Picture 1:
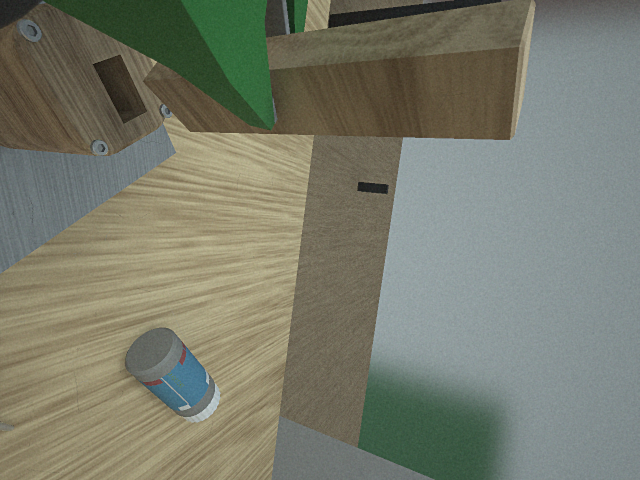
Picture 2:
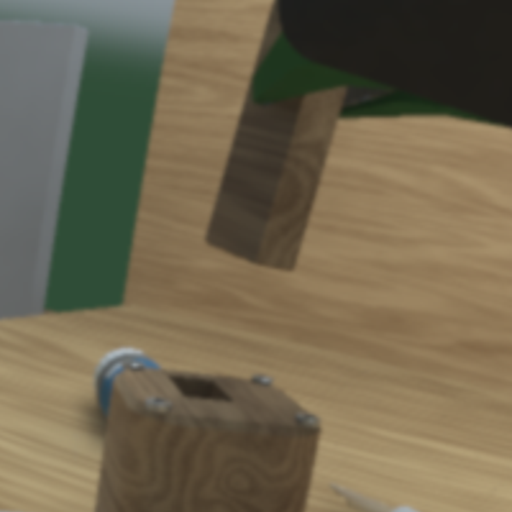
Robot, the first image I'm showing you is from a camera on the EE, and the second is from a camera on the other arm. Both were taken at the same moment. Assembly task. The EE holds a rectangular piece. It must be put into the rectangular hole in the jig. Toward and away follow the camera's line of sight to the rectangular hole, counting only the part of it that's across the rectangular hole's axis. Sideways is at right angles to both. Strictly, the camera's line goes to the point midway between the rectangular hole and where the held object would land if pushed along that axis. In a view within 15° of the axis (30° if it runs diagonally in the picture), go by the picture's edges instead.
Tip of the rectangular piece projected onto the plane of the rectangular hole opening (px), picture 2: (224, 390)
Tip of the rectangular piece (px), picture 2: (247, 257)
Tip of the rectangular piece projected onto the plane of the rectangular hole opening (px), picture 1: (108, 96)
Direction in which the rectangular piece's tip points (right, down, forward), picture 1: [-0.85, -0.17, 0.49]
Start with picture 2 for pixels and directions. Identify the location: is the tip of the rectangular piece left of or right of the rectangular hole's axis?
Right
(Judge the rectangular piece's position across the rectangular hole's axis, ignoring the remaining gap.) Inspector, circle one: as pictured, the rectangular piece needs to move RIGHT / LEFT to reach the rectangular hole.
Left
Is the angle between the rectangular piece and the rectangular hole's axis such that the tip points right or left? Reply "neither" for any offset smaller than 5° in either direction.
Left
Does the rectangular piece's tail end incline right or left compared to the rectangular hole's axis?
Right
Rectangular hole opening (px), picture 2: (199, 388)
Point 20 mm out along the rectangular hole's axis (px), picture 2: (213, 307)
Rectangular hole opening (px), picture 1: (122, 89)
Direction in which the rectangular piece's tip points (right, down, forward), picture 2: [-0.27, 0.95, 0.16]
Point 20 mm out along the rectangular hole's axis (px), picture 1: (161, 88)
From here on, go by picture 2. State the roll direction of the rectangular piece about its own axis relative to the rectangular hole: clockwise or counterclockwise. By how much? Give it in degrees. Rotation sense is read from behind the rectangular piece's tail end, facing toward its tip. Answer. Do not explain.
Counterclockwise, 23°
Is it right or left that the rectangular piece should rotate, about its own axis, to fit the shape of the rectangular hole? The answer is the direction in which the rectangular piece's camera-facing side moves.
Left
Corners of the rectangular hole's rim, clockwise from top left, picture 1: (92, 64), (120, 54), (147, 111), (123, 123)
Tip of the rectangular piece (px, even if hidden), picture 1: (176, 94)
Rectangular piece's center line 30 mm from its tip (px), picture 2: (282, 136)
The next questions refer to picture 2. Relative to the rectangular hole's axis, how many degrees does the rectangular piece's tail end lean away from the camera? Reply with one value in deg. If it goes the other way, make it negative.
-2
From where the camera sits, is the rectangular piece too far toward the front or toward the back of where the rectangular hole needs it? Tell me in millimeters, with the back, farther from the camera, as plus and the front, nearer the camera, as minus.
+1.8 mm
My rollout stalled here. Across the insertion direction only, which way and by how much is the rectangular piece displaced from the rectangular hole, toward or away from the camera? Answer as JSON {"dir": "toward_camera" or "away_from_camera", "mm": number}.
{"dir": "away_from_camera", "mm": 1.8}
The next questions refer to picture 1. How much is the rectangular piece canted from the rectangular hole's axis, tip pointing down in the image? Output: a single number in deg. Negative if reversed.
1
